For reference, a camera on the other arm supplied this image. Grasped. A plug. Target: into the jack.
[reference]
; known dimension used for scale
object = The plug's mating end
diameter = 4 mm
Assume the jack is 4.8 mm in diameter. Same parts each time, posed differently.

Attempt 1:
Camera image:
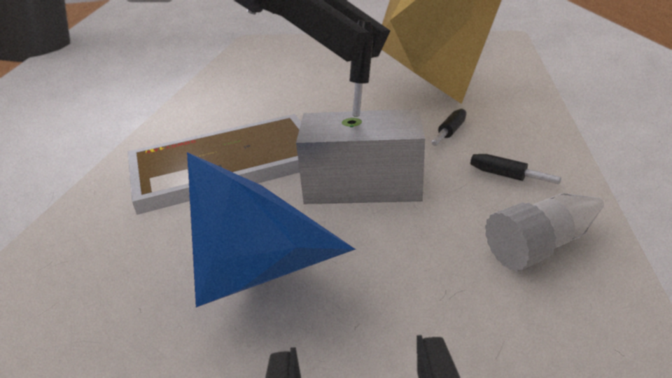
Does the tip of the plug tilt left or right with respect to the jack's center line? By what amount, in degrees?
left, 8 degrees
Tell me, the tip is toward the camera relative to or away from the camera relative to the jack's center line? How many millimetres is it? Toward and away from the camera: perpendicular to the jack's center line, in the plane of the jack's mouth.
away, 1.7 mm
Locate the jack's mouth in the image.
(351, 122)
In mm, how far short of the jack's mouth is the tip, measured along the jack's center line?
2.4 mm

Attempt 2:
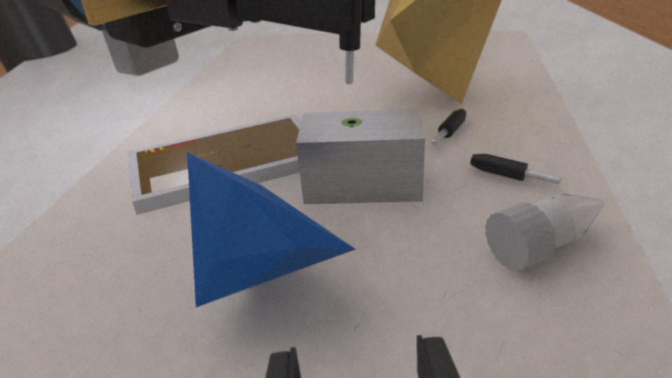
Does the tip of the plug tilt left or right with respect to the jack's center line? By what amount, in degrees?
left, 4 degrees
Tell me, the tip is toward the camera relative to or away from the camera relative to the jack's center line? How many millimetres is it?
toward, 3.0 mm
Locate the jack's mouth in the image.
(351, 122)
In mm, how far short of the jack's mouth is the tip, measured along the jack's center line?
22.3 mm

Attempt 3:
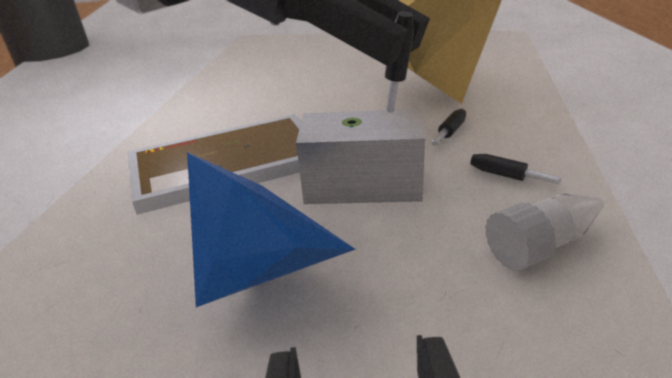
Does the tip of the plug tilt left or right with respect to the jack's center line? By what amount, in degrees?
left, 8 degrees
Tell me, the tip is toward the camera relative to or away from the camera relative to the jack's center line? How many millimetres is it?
toward, 11.2 mm
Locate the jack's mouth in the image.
(351, 122)
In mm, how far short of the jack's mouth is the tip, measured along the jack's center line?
10.4 mm

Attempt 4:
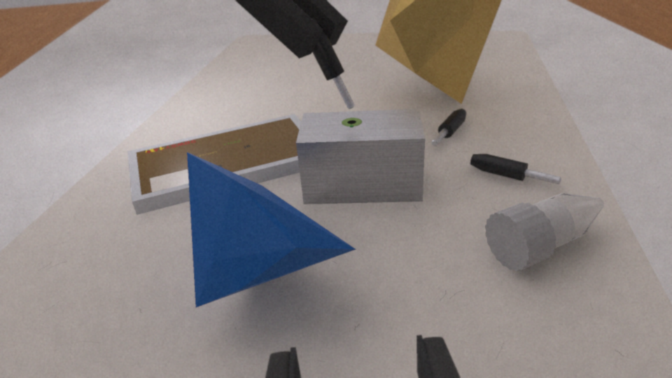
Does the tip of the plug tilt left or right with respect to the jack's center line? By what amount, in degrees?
right, 23 degrees
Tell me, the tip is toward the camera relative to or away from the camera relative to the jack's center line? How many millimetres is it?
toward, 1.6 mm
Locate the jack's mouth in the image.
(351, 122)
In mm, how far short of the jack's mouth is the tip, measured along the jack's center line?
8.8 mm

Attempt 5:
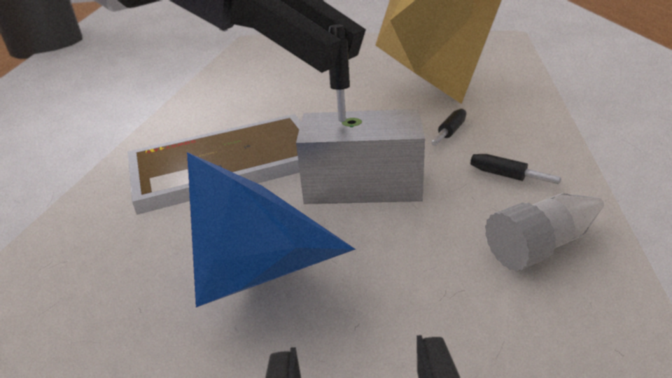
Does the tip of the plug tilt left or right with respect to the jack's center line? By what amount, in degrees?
0 degrees
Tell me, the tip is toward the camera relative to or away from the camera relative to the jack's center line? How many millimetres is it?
toward, 2.5 mm
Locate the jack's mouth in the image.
(351, 122)
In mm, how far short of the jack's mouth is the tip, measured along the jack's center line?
2.2 mm

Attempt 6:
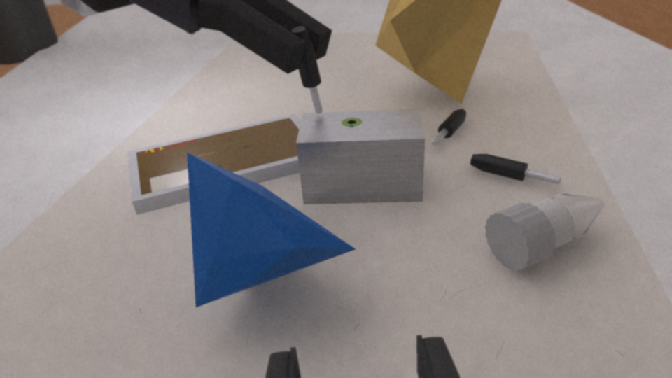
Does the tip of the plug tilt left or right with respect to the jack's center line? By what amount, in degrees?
right, 7 degrees
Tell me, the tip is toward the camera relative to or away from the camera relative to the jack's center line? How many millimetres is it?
away, 11.1 mm
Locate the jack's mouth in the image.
(351, 122)
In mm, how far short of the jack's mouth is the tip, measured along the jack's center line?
1.8 mm

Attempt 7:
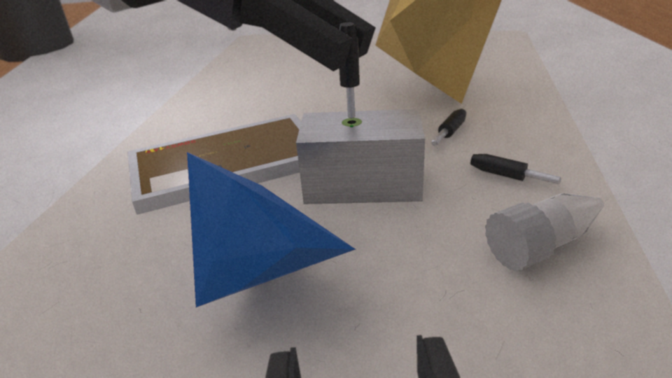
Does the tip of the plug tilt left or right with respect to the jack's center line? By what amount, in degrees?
0 degrees
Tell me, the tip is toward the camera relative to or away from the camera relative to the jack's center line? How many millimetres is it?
0.0 mm
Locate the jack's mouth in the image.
(351, 122)
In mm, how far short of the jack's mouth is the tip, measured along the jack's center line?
2.7 mm

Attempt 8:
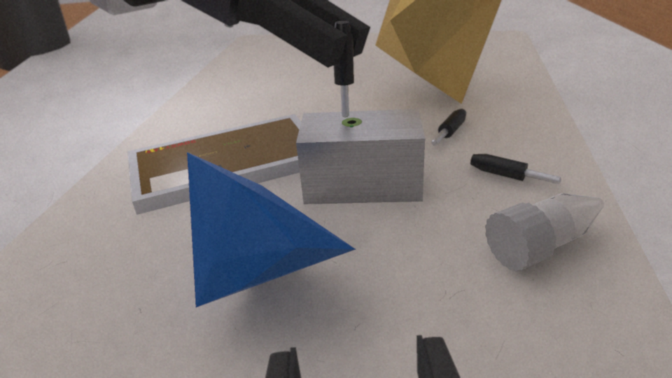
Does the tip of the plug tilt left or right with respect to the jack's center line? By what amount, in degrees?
left, 1 degree
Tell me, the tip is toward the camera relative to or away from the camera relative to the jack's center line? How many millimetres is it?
away, 1.5 mm
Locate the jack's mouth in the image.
(351, 122)
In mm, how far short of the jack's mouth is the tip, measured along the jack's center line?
2.8 mm
